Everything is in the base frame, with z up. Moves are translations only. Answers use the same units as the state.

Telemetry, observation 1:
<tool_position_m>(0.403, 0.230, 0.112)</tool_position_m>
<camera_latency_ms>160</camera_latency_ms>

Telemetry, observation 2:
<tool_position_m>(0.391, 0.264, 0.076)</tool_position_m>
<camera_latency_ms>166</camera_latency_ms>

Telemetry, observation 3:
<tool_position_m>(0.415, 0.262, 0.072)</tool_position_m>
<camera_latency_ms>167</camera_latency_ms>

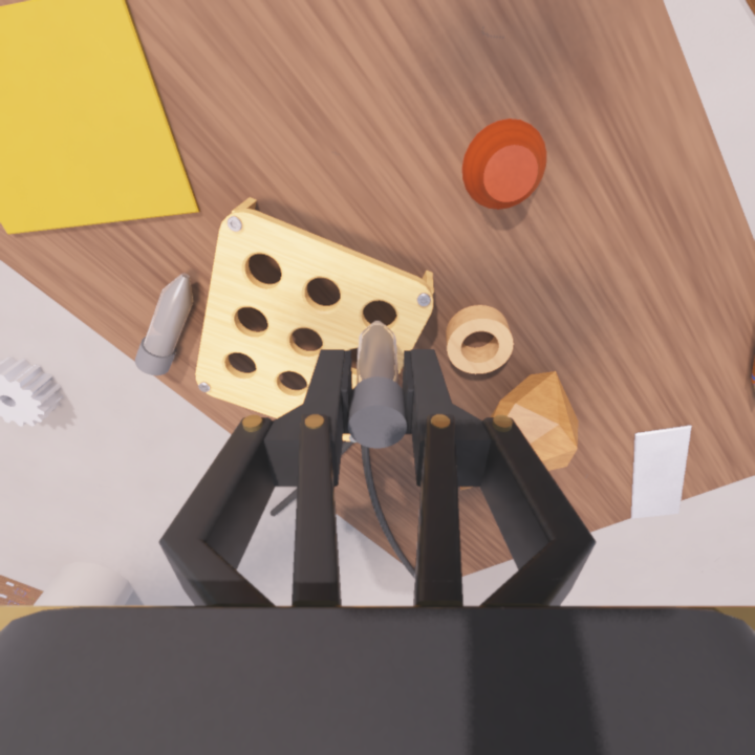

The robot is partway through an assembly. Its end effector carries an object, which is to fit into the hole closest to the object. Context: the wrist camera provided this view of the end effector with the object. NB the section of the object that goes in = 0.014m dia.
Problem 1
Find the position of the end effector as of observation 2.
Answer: (0.391, 0.264, 0.076)
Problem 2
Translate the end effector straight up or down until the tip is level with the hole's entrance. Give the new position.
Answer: (0.415, 0.262, 0.062)
